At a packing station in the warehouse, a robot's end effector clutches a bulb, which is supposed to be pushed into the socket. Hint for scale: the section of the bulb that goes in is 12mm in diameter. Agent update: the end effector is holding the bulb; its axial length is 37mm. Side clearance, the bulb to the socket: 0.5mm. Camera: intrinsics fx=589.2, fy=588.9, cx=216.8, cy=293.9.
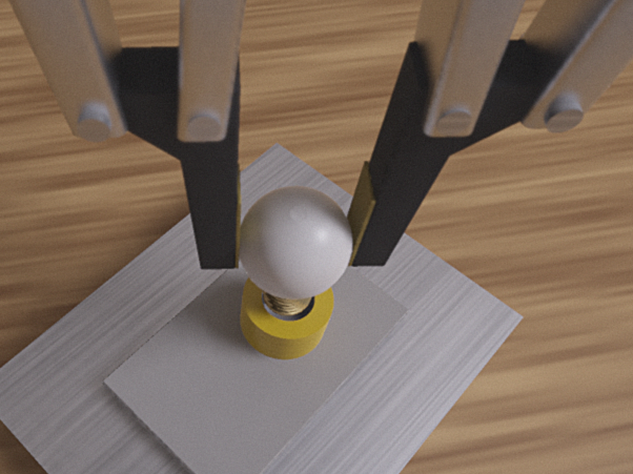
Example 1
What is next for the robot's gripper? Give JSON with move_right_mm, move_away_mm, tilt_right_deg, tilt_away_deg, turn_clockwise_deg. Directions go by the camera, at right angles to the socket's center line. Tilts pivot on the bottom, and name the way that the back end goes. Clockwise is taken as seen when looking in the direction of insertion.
{"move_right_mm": 0.6, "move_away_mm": 0.5, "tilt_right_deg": 2, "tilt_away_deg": 6, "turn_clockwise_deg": 0}
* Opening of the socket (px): (288, 297)
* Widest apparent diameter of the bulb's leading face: 48 px
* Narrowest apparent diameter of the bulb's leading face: 43 px
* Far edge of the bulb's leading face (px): (291, 273)
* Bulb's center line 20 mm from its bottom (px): (292, 256)
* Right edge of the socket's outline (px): (314, 303)
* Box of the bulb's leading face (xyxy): [262, 272, 310, 316]
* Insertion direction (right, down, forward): [-0.02, 0.48, 0.88]
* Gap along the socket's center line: 2 mm
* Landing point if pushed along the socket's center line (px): (285, 298)
